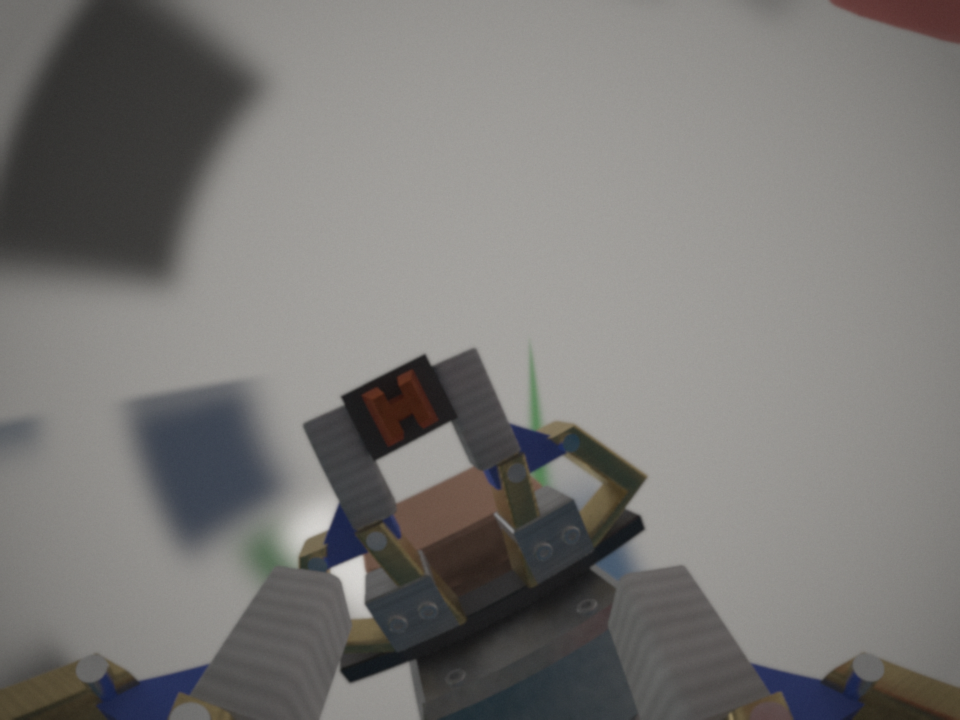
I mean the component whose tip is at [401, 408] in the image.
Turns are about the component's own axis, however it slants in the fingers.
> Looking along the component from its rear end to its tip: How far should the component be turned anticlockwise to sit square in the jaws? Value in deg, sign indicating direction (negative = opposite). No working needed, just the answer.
+3

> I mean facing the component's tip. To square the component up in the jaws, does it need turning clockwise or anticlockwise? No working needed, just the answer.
clockwise

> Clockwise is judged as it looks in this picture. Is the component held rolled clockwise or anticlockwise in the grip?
anticlockwise
